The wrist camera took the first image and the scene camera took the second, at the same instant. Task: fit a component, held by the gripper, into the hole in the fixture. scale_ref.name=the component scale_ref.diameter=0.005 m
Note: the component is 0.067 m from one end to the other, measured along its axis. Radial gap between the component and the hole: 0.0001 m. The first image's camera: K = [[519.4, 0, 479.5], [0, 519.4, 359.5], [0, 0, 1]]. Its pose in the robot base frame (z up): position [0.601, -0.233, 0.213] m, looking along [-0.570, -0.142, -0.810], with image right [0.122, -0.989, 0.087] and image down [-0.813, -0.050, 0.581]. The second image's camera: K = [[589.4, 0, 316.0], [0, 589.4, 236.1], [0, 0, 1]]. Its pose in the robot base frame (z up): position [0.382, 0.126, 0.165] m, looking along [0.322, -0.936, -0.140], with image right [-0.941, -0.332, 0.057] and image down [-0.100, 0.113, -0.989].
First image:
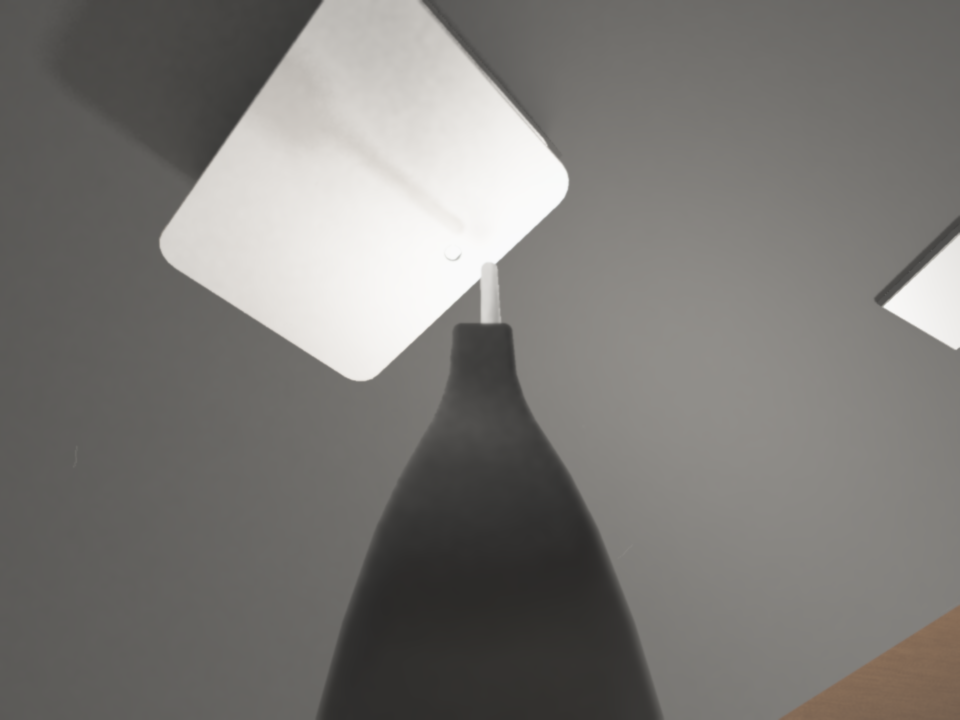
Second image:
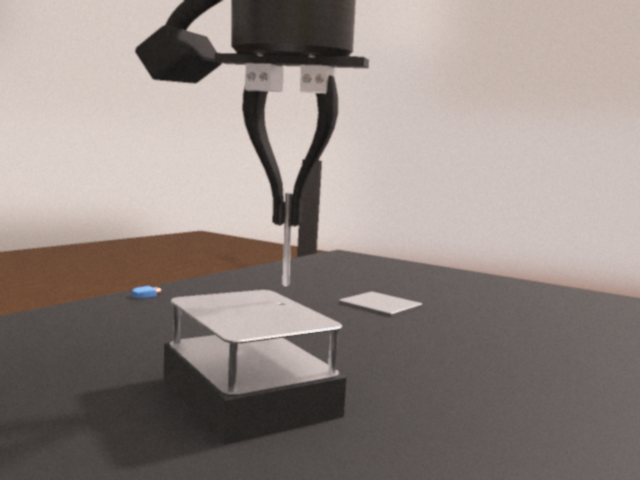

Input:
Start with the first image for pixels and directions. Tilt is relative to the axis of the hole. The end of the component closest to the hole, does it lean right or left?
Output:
It leans right.
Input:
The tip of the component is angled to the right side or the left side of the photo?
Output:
It is angled to the right side.
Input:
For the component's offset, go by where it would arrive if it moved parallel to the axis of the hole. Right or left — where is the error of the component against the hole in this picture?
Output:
Right
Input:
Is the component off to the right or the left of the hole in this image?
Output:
The right
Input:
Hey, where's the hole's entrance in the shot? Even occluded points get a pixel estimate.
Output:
(453, 253)
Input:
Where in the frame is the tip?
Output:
(488, 267)
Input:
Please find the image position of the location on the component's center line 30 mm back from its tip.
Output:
(490, 320)
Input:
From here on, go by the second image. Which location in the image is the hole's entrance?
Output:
(281, 304)
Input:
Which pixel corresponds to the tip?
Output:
(285, 285)
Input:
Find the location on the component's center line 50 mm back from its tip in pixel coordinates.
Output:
(288, 216)
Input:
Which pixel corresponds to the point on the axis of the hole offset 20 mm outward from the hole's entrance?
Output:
(282, 276)
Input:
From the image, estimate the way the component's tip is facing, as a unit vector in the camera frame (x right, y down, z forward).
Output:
[-0.04, 0.97, 0.22]
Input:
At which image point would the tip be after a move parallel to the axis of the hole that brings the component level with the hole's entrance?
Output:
(285, 300)
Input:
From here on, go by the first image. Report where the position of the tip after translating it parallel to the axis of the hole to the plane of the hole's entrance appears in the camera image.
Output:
(485, 252)
